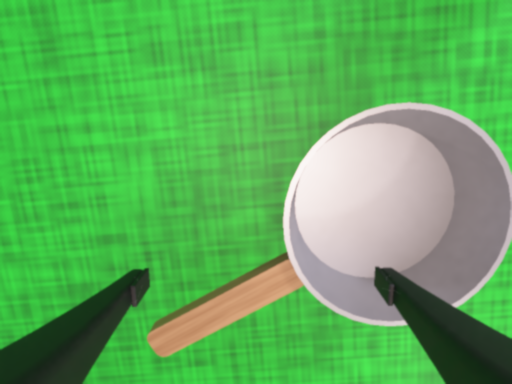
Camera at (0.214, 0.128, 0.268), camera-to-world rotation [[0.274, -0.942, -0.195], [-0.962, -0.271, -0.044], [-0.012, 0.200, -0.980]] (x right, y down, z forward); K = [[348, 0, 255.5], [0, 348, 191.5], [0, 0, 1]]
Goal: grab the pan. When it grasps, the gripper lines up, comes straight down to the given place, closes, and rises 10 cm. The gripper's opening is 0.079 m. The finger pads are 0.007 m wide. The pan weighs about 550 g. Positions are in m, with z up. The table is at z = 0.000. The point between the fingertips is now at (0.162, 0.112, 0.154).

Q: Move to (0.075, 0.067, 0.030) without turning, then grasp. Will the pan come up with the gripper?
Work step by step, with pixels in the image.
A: Open fingertips: (233, 323) and (338, 323)
Their height above the table: 0.030 m
Way in: clear.
Between the pads: nothing. They close 0.009 m to the side of it.
Answer: No.

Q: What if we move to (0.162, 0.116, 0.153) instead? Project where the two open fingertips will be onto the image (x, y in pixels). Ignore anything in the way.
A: (141, 274) and (365, 272)

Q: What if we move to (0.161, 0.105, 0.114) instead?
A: (192, 247) and (361, 246)

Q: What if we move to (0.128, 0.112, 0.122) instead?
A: (155, 313) and (326, 312)

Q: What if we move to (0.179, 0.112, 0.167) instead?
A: (148, 248) and (405, 246)
